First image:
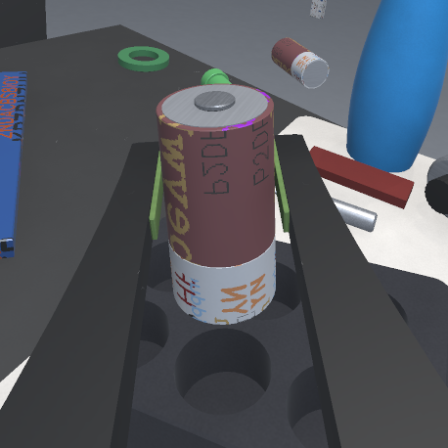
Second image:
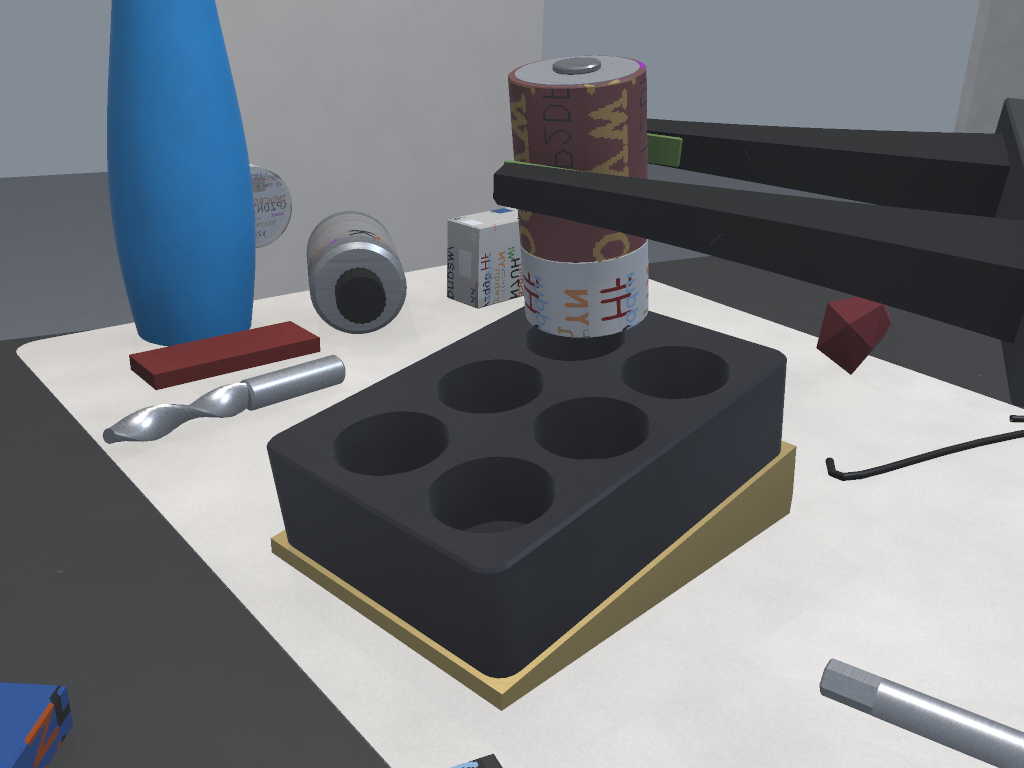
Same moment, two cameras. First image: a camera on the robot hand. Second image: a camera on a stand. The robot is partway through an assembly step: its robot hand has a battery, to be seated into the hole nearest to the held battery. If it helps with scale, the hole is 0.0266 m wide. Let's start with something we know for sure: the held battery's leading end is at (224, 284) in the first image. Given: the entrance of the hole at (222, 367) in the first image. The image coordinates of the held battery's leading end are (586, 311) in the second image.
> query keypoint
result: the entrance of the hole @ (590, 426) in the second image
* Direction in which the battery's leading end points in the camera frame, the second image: [0.07, 0.87, 0.49]
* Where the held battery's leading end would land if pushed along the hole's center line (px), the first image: (228, 366)
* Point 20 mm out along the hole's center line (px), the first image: (219, 310)
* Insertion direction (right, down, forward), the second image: [0.07, 0.87, 0.49]
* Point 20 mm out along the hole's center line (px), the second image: (587, 347)
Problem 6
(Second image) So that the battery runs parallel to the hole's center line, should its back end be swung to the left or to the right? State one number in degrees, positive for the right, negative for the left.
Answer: 0.0
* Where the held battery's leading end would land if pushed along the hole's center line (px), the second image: (591, 422)
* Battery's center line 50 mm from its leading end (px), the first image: (214, 103)
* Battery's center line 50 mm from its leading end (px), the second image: (576, 69)
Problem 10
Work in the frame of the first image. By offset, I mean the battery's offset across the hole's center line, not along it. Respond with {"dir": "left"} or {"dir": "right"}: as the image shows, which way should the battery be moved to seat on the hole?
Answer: {"dir": "left"}
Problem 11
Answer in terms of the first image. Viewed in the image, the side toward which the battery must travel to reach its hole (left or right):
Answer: Left
